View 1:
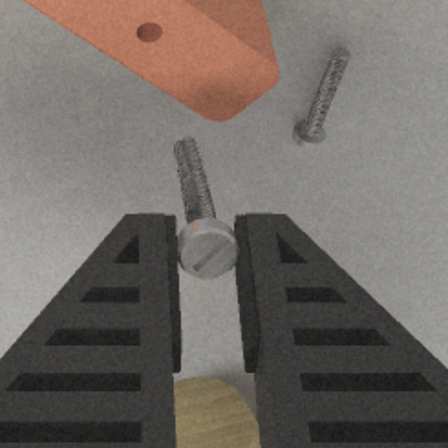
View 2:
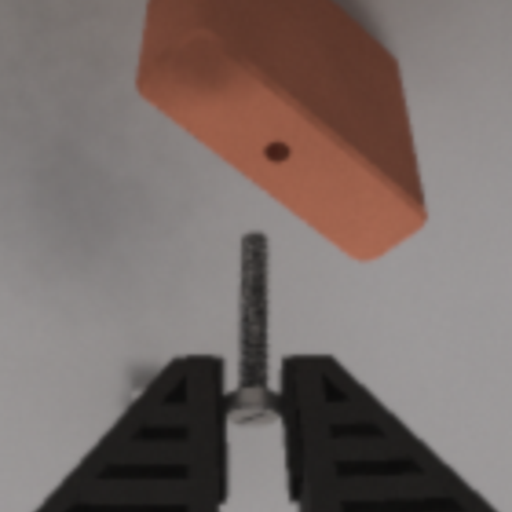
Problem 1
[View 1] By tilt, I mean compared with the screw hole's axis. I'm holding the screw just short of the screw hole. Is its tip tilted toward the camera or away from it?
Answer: Away from the camera.
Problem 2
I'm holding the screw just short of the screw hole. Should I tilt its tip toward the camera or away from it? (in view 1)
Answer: Toward the camera.
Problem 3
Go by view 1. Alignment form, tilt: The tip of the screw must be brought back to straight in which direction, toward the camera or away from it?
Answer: The tip must be brought back 16.6° toward the camera.
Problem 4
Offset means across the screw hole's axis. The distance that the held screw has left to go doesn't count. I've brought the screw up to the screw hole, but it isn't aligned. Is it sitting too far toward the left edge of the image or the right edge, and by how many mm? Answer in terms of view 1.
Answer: The right edge, 3 mm
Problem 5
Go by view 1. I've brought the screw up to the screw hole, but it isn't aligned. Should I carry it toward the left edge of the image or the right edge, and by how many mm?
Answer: The left edge, 3 mm
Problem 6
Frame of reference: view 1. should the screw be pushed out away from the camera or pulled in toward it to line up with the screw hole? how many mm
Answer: pulled in toward the camera, 3 mm
